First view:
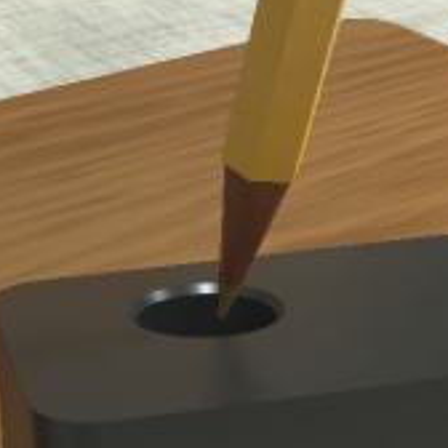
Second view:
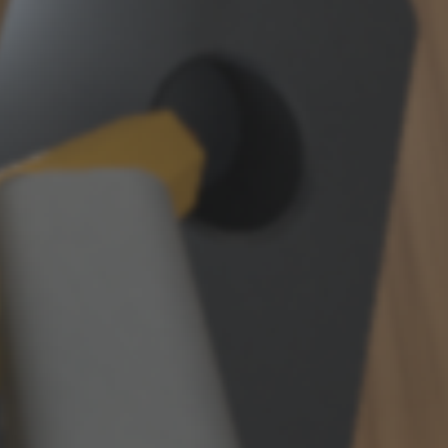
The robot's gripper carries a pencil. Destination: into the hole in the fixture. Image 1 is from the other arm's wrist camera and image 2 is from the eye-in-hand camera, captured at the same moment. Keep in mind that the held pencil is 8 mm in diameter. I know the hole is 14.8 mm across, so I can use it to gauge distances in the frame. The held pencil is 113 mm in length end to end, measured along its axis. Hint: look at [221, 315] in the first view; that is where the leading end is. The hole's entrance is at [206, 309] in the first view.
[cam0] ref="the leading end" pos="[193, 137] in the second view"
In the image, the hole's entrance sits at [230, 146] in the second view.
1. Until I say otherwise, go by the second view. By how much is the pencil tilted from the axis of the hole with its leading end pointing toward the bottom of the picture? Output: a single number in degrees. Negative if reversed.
1
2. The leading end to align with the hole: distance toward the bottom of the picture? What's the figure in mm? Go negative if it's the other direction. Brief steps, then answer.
Leading end at [193, 137], hole at [230, 146]
Gap along the axis ≈ 0.5 mm
Pushed straight in, it lands at [192, 137]
Its miss has a component of 8.8 px toward the top of the picture
Scale that way ≈ 11.83 px/mm
Offset = 8.8 / 11.83 = 0.7 mm
Answer: 0.7
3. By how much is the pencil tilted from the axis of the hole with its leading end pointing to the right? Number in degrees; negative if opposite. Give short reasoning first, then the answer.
Leading end at [193, 137]
20 mm back along its center line: [155, 162]
If it were straight, that would be at [246, 168]
The difference has a component of 87.2 px to the left
At about 12.03 px/mm, that's 87.2 / 12.03 = 7.2 mm
Its back end leans asin(7.2 / 20) = 21° that way, so its leading end points to the right
Answer: 21
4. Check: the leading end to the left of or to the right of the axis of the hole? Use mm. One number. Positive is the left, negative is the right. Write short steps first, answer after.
Leading end at [193, 137], hole at [230, 146]
Gap along the axis ≈ 0.5 mm
Pushed straight in, it lands at [192, 137]
Its miss has a component of 37.2 px to the left
Scale that way ≈ 10.22 px/mm
Offset = 37.2 / 10.22 = 3.6 mm
Answer: 3.6
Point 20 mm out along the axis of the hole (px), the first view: [202, 121]
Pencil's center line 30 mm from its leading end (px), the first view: [288, 54]
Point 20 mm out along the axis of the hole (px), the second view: [290, 178]
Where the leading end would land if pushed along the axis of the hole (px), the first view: [221, 320]
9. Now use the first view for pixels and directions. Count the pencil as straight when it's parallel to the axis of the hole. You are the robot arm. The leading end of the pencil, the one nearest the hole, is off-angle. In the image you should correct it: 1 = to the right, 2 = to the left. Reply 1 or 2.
1
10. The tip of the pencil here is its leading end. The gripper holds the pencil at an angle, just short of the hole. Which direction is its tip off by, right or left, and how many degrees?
Left, 12 degrees
